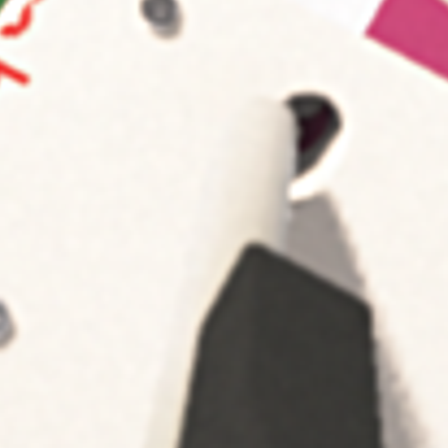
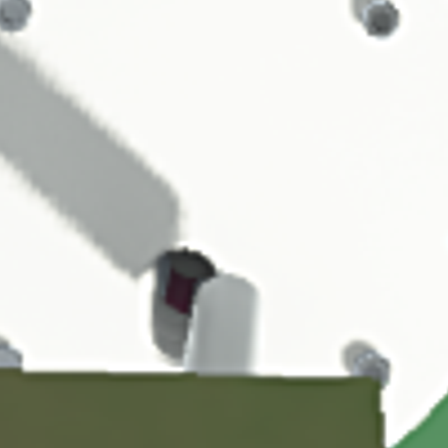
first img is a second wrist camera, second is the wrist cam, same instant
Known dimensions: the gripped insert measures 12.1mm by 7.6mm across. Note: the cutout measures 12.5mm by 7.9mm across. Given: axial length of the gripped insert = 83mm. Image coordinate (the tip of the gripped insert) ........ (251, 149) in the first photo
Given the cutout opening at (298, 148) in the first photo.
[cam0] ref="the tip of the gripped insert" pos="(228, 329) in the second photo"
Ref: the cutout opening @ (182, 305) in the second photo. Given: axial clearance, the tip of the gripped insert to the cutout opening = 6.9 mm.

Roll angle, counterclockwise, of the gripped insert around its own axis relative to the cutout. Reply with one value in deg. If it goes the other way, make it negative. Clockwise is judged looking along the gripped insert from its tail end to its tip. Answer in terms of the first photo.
0
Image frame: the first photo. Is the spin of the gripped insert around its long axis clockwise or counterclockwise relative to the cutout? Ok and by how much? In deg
0°
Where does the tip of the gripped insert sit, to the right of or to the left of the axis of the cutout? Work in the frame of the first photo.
Left
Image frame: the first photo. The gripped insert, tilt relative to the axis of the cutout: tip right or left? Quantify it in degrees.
0°
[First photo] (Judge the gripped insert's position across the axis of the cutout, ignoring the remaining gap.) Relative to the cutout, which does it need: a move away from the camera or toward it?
away
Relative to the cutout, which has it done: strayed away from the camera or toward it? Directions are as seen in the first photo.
toward
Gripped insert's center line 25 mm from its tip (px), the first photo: (235, 247)
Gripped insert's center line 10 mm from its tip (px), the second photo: (223, 366)
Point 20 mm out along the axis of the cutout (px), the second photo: (168, 377)
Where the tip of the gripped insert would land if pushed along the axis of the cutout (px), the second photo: (231, 306)
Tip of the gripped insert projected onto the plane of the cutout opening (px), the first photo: (255, 126)
